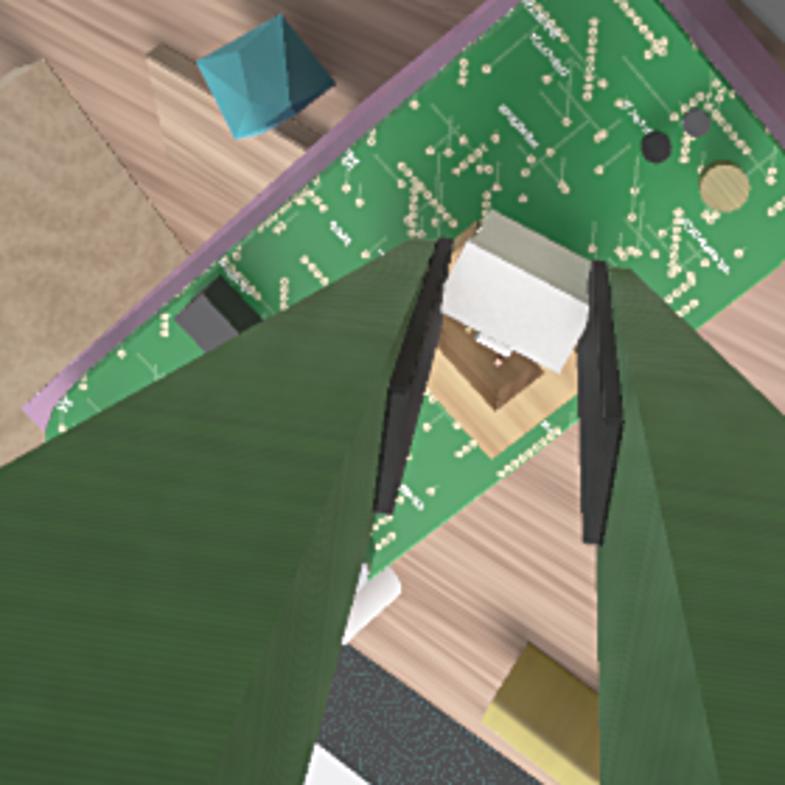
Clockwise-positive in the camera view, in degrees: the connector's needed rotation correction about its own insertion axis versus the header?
22°
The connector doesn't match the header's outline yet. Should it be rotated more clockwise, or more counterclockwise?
It should be rotated more clockwise.
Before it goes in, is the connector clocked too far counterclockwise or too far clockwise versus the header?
counterclockwise
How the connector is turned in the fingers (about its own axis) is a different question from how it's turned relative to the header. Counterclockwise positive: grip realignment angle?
+19°
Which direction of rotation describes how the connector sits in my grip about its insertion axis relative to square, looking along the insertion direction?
Clockwise
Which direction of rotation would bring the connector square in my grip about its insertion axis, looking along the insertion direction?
Counterclockwise
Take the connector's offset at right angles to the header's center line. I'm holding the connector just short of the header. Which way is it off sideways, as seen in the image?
Right.
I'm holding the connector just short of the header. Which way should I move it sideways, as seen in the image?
Left.
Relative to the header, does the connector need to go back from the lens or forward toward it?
Back from the lens, 13.2 mm.
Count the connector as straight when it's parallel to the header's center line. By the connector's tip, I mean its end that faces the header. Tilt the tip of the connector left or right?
Left
